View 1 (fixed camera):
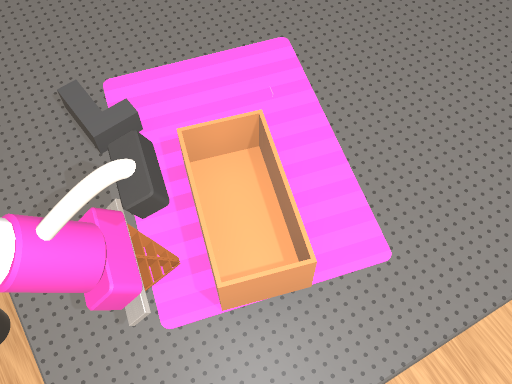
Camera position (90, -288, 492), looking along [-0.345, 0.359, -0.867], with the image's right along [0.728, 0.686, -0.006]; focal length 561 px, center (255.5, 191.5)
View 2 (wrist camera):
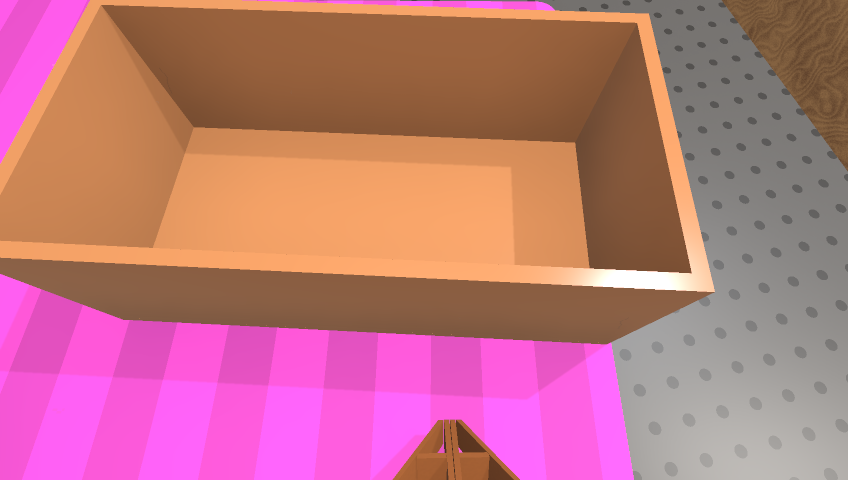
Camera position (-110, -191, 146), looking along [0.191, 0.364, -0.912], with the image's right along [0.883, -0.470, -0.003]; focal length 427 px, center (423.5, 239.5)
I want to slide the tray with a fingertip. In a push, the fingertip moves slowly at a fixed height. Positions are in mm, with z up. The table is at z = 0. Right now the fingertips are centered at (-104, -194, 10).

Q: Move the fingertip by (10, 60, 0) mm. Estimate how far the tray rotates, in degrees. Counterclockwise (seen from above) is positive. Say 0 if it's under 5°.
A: 0

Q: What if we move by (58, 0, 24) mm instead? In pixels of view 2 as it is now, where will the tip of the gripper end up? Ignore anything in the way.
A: (646, 317)

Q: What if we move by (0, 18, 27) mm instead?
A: (419, 360)
